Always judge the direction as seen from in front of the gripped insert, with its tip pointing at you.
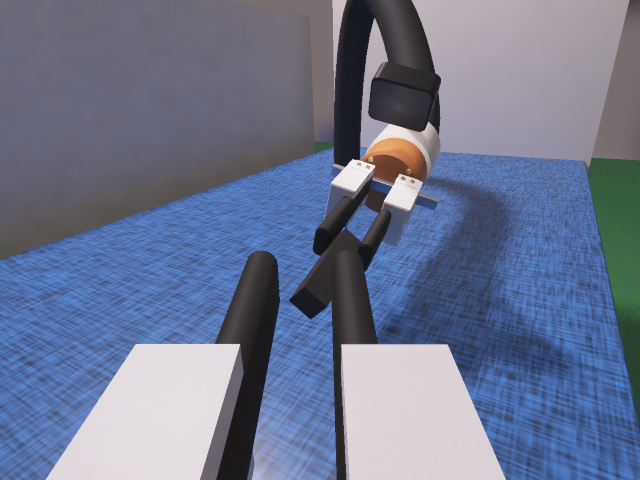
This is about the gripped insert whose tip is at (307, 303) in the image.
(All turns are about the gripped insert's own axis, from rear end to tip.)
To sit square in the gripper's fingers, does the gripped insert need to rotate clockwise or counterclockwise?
Counterclockwise

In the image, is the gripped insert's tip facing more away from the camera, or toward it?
Toward
